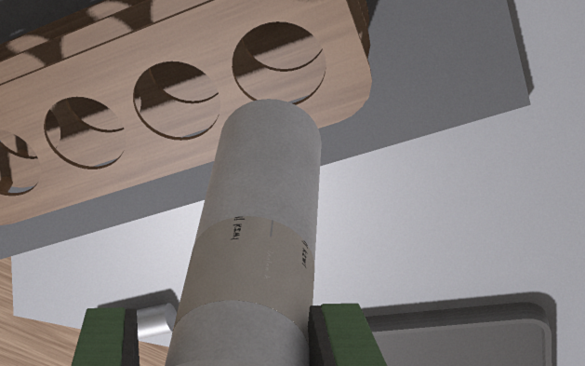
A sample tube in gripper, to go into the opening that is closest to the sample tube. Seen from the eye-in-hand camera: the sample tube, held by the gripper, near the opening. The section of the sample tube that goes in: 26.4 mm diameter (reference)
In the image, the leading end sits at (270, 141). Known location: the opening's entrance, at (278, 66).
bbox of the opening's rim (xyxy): [231, 21, 325, 107]
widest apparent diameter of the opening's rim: 94 px
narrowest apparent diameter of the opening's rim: 86 px
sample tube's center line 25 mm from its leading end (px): (262, 197)
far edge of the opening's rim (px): (272, 107)
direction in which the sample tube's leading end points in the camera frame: [0.16, -0.63, 0.76]
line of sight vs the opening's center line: 27 deg
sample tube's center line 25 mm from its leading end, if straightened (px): (262, 197)
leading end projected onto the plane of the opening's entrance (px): (281, 67)
